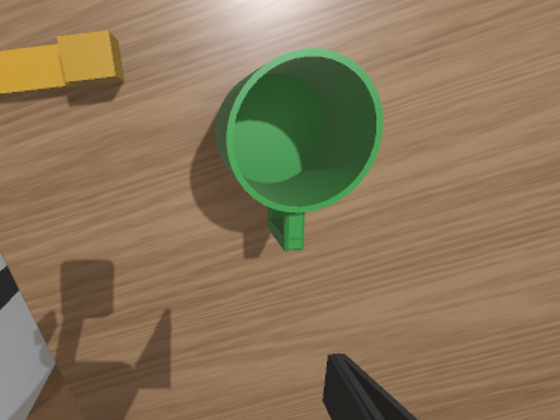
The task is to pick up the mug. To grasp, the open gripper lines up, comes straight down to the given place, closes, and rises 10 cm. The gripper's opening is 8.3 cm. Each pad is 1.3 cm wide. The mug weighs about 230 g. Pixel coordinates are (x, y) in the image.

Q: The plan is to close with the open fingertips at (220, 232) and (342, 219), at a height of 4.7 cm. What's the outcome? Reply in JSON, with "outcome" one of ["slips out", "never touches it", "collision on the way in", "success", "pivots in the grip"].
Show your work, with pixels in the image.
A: Way in: clear.
The fingers overlap it by 3.0 cm from their tips.
Width at the pads: 1.2 cm
Once gripped, the pads press on it head-on.
Weight: about 230 g
Center of mass: (282, 142), 5.5 cm horizontally from the middle of where it's gripped
The pads can hold that.
Answer: {"outcome": "success"}
